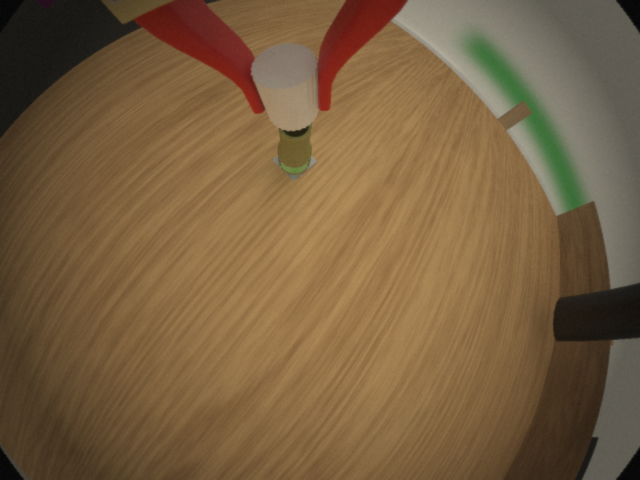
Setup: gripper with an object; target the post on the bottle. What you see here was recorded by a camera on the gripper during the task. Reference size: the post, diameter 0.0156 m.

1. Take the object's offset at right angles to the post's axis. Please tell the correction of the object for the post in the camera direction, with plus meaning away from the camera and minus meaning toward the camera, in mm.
-1 mm
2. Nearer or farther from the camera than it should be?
farther
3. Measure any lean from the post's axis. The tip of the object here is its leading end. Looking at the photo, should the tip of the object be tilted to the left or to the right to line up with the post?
To the left.
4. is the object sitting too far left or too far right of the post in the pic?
too far left
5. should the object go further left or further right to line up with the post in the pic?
further right
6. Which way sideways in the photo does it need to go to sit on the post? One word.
right
